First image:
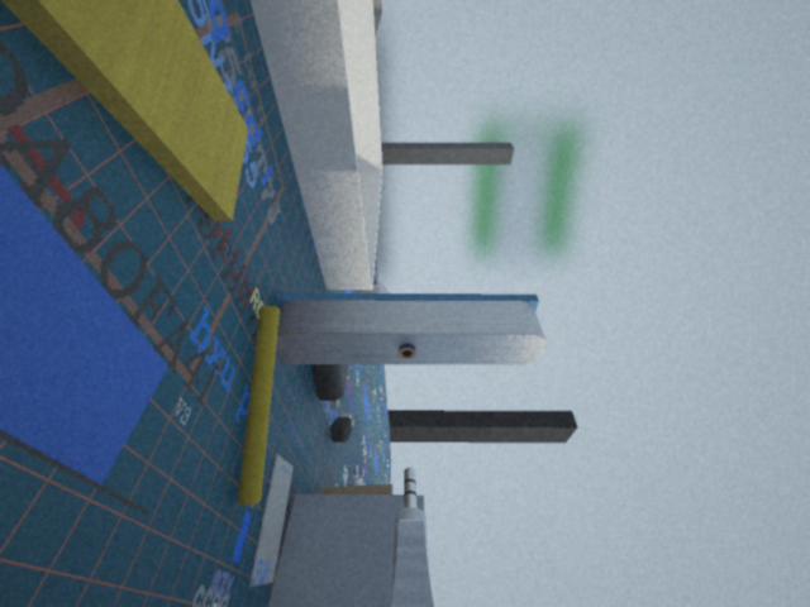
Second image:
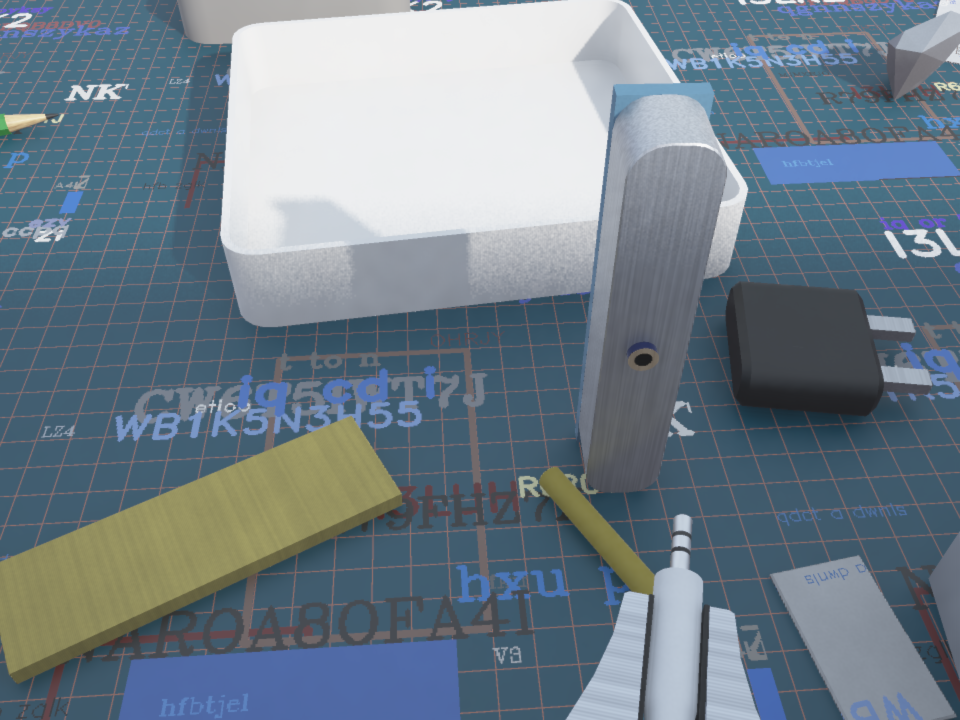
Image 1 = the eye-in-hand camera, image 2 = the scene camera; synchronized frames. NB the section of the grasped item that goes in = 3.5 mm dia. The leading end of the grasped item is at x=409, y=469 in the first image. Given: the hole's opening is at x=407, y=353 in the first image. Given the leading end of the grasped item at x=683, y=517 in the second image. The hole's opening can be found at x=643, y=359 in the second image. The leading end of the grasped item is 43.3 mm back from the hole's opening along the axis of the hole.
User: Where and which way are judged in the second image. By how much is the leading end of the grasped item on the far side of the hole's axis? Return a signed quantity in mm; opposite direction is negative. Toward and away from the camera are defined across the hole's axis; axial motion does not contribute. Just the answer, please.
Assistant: -1

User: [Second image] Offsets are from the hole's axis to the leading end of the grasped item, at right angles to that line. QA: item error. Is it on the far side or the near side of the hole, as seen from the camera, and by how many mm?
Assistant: Near side, 1 mm
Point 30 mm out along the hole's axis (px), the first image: x=407, y=426
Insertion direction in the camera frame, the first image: [0.01, -0.69, 0.72]
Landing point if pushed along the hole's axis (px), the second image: x=646, y=357

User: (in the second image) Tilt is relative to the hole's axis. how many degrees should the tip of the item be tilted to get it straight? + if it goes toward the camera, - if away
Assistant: +4°

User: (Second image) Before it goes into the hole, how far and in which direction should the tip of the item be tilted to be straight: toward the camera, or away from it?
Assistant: 4° toward the camera
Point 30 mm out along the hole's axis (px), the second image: x=667, y=465
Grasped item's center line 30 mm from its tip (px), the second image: x=672, y=663
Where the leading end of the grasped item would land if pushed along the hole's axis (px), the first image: x=409, y=354

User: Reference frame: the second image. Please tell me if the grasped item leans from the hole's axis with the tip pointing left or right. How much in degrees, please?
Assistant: Right, 13 degrees
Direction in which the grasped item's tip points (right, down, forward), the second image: [0.21, -0.69, 0.69]
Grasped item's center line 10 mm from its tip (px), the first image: x=410, y=502
